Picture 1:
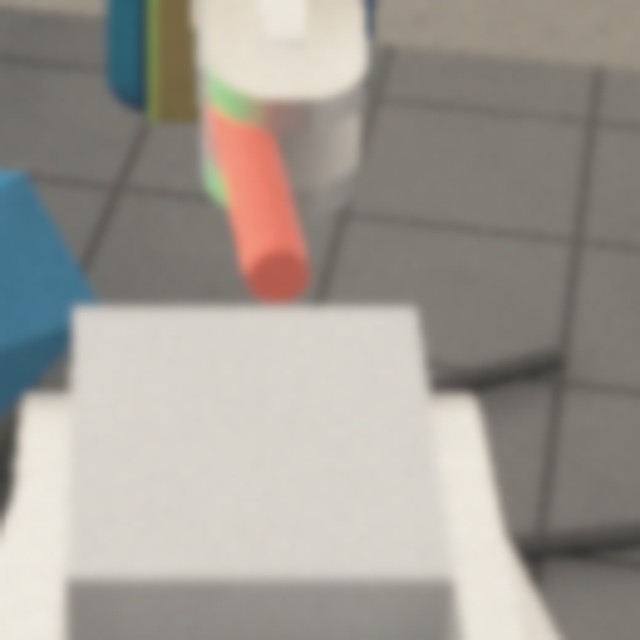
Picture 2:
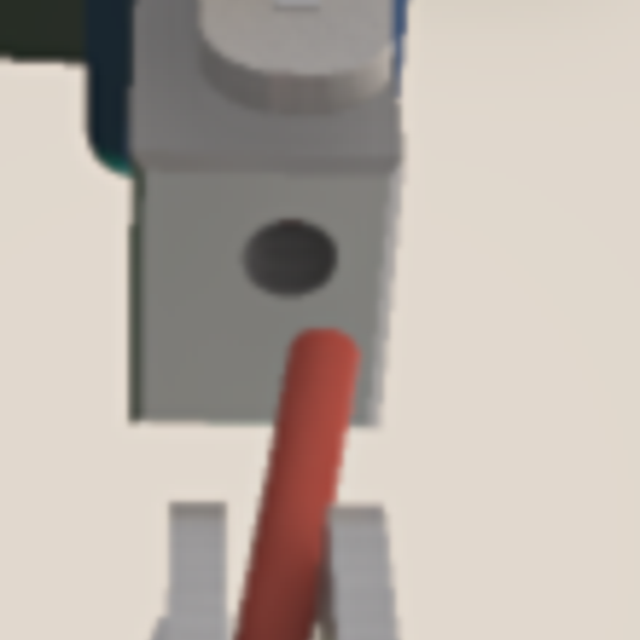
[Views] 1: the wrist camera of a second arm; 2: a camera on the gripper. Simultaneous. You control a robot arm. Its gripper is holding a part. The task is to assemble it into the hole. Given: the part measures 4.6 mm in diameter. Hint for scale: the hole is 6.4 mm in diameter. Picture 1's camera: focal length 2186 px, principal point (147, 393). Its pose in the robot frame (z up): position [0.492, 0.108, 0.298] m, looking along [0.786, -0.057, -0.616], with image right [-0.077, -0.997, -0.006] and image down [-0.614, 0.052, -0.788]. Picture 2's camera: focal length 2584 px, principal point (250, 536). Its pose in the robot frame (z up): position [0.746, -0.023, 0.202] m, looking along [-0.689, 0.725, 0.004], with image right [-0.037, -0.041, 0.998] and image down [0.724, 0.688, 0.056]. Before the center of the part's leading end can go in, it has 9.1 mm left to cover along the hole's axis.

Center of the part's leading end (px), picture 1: (278, 277)
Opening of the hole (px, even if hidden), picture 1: (296, 378)
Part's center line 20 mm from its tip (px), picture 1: (249, 156)
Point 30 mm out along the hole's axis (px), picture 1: (277, 138)
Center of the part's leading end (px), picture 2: (324, 354)
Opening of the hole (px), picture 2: (290, 258)
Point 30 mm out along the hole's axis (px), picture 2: (303, 559)
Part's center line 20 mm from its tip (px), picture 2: (284, 574)
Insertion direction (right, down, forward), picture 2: [-0.01, -0.67, 0.74]
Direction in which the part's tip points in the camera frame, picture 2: [0.14, -0.71, 0.69]
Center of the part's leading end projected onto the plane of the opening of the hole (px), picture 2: (319, 271)
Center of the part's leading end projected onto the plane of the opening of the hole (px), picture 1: (284, 356)
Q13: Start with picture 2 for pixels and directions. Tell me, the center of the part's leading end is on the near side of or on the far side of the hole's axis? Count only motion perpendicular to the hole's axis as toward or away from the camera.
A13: Far side
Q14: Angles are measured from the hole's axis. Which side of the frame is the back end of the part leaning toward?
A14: Left
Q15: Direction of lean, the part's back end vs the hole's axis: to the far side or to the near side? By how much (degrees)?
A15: Far side, 3.0°
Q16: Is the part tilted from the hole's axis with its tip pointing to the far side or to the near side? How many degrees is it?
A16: Near side, 3.0°
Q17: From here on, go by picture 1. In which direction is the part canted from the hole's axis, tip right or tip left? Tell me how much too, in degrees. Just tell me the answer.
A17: Right, 4.6°
